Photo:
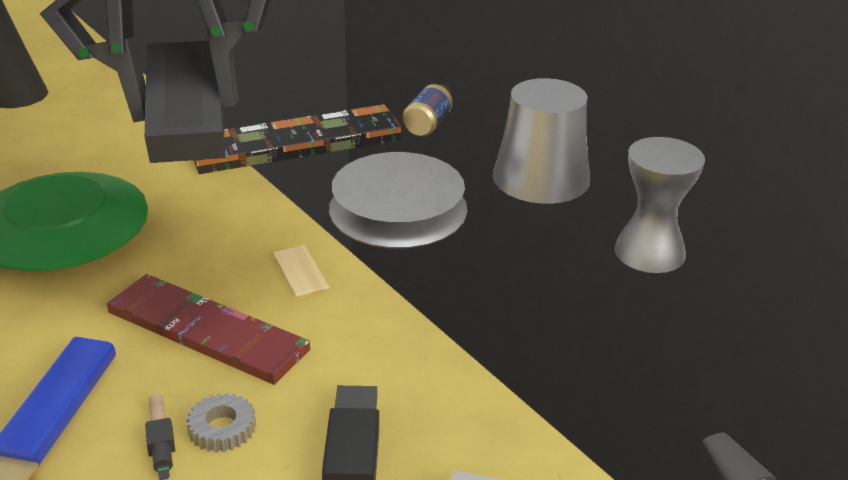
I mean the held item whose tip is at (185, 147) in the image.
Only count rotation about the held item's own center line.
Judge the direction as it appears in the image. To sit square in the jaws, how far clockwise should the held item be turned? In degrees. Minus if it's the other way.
-8
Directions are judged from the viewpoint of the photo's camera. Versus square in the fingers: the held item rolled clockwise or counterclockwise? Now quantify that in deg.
clockwise, 8 degrees
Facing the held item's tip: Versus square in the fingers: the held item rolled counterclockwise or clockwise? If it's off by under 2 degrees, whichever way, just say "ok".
clockwise
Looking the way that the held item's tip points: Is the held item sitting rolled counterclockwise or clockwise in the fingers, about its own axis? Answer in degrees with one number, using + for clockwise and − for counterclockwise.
-8
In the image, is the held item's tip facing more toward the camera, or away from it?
toward
